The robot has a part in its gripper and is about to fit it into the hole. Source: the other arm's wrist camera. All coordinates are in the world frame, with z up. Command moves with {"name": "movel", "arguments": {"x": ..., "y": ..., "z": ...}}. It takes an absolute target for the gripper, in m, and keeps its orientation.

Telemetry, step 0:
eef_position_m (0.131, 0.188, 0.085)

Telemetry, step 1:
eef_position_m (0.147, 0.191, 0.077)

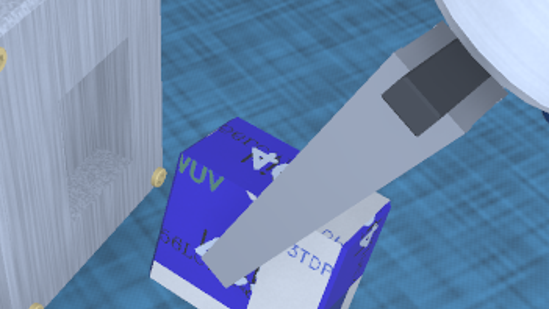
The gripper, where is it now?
(0.147, 0.191, 0.077)
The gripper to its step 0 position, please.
{"name": "movel", "arguments": {"x": 0.131, "y": 0.188, "z": 0.085}}
